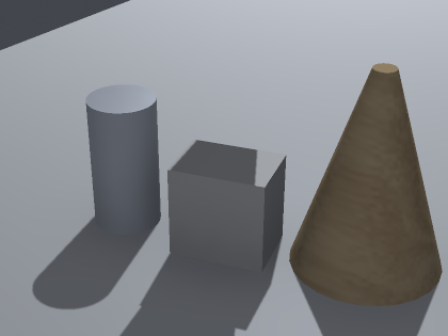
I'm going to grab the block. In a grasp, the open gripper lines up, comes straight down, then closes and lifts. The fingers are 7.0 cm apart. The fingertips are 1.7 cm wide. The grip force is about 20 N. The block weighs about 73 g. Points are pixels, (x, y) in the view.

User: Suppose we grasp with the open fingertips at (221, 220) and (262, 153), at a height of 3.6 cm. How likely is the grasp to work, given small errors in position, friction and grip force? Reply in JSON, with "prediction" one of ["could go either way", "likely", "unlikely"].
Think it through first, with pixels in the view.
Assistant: Way in: clear.
The fingers overlap it by 1.2 cm from their tips.
Width at the pads: 3.4 cm
Once gripped, the pads press on it head-on.
Weight: about 73 g
Center of mass: (227, 204), 0.8 cm horizontally from the middle of where it's gripped
The pads can hold that.
Answer: {"prediction": "likely"}
